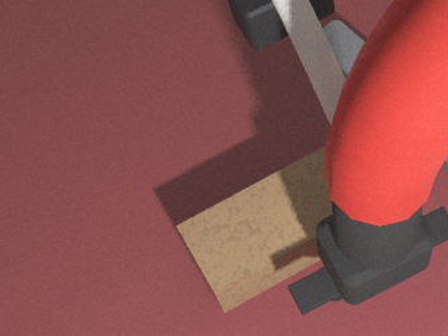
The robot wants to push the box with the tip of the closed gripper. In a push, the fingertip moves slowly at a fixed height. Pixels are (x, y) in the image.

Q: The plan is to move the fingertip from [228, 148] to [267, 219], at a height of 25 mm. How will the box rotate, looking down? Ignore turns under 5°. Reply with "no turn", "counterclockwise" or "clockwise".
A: no turn
